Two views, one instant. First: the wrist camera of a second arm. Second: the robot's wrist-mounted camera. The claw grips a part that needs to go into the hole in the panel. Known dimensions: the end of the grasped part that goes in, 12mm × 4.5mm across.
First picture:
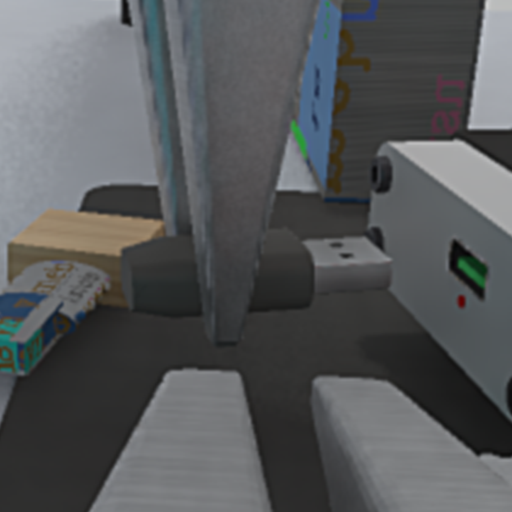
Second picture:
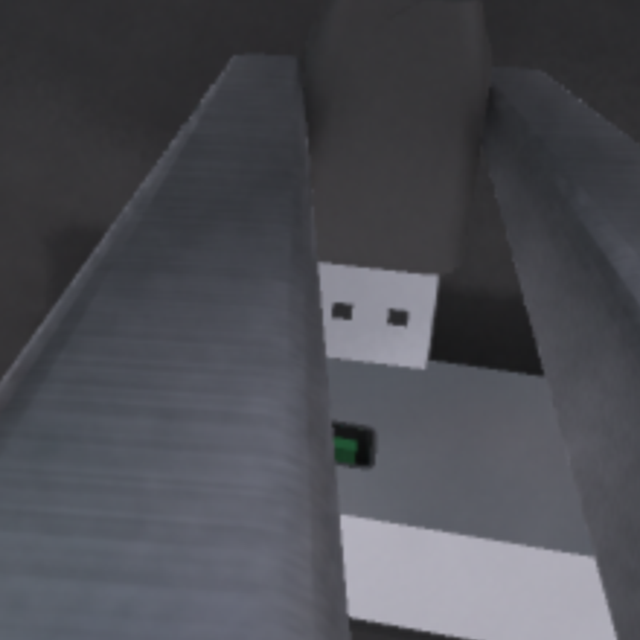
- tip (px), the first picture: (378, 262)
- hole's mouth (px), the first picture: (467, 267)
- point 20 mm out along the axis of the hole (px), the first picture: (336, 272)
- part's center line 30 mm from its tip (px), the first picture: (181, 275)
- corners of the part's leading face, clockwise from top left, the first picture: (365, 236), (392, 260), (391, 289), (364, 263)
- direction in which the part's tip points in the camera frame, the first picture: [0.99, -0.07, 0.08]
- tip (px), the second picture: (364, 349)
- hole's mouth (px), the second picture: (309, 438)
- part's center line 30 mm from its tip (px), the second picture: (395, 71)
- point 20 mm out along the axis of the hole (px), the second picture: (323, 277)
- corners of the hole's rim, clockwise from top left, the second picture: (252, 411), (372, 430), (370, 467), (245, 447)
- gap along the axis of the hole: 12 mm
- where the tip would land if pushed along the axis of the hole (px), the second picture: (354, 443)
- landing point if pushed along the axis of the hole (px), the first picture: (454, 259)
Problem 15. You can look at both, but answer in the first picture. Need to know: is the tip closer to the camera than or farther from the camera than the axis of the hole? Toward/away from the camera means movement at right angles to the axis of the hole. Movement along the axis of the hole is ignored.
farther
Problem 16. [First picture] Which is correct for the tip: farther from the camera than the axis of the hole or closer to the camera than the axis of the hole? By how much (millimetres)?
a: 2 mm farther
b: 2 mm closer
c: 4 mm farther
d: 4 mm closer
c
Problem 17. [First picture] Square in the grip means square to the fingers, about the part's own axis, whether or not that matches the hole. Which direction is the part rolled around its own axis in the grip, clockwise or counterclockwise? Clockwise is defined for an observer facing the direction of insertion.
clockwise
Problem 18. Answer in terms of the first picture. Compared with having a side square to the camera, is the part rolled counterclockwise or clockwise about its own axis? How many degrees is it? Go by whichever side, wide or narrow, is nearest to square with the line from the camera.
clockwise, 19°
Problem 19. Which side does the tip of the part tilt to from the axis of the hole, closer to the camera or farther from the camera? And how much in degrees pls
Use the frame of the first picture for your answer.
closer, 1°
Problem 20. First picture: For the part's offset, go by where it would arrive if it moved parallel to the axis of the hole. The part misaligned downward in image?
No
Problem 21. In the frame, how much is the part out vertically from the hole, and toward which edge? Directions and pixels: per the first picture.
1 mm, toward the top edge
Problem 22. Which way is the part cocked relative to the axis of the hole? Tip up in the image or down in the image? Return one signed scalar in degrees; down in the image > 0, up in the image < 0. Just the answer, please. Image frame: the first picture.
-2
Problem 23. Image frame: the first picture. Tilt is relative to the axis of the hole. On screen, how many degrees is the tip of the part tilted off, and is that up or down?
2°, up
